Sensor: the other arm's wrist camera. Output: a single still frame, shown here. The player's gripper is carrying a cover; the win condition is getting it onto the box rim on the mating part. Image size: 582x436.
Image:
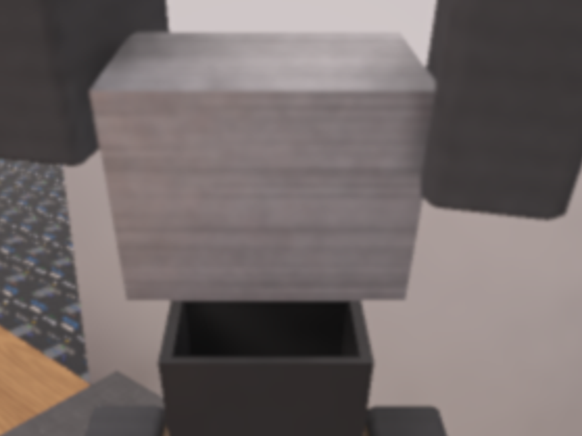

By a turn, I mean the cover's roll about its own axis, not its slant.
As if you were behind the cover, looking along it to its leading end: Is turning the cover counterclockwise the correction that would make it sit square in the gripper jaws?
No
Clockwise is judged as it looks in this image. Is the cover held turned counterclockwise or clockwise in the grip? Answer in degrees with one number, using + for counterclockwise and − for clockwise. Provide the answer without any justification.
+12.8
